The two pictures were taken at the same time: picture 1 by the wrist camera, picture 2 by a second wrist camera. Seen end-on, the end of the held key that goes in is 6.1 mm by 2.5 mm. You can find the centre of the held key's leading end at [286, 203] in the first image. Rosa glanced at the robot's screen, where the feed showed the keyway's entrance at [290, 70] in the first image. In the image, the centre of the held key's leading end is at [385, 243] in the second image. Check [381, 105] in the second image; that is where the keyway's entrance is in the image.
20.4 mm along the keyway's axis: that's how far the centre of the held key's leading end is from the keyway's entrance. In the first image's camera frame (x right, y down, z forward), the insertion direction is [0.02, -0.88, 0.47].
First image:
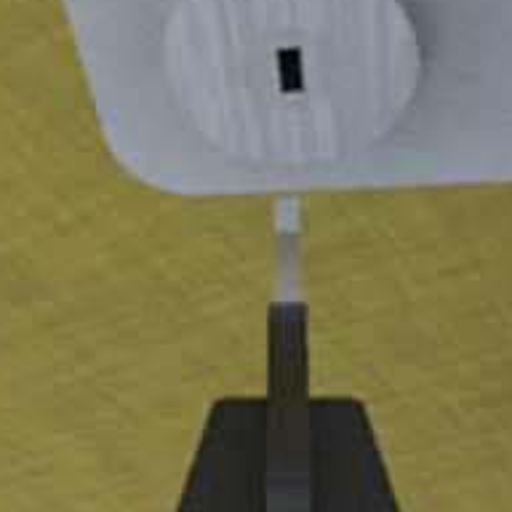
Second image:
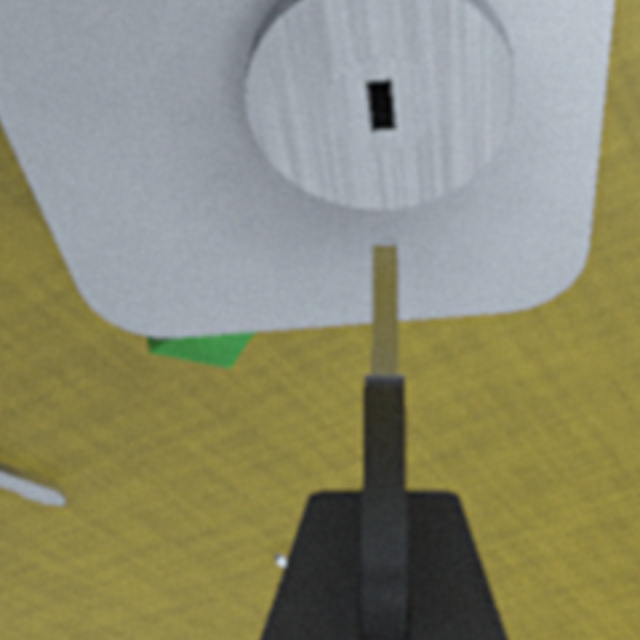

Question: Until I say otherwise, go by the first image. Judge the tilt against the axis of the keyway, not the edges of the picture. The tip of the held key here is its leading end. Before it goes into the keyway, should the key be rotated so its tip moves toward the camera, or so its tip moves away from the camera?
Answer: It should be rotated so its tip moves toward the camera.
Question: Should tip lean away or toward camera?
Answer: toward
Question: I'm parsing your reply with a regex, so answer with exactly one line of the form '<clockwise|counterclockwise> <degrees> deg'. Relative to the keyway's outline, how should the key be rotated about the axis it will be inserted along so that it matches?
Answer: counterclockwise 5 deg
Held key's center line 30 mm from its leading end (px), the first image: [287, 433]
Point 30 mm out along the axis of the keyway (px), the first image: [284, 275]
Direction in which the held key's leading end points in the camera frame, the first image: [0.00, -0.84, 0.53]
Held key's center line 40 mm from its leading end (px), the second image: [383, 609]
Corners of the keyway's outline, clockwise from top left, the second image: [365, 80], [392, 78], [396, 129], [370, 131]
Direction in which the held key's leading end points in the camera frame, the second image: [0.00, -0.91, 0.41]
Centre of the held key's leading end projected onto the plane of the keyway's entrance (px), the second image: [380, 106]
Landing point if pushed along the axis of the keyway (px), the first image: [291, 69]
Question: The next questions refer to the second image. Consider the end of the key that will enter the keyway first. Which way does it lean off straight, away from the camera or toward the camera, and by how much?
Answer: Toward the camera, 4°
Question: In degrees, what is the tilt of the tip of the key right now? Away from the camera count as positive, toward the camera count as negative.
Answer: -4°
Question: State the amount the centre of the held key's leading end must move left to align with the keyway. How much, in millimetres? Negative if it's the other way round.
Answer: -0.1
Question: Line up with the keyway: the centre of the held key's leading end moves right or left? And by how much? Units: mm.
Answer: Right, 0.1 mm
